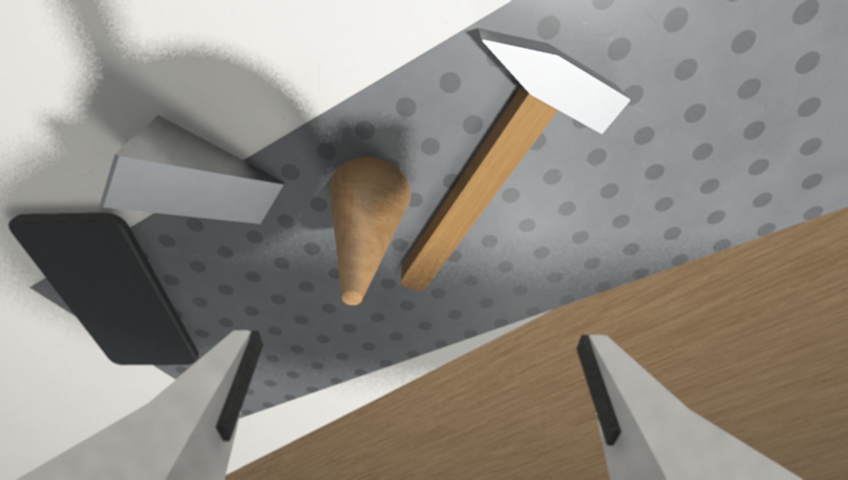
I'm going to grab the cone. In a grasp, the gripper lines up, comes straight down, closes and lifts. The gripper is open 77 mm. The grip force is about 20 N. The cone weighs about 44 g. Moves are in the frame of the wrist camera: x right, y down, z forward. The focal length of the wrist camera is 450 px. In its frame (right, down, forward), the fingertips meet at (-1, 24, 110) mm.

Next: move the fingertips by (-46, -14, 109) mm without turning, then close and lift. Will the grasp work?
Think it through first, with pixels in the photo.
Open fingertips: (247, 258) and (406, 260)
Their height above the table: 72 mm
Way in: clear.
The fingers overlap it by 11 mm from their tips.
They only catch its edge, so the first finger pushes it aside.
Answer: No
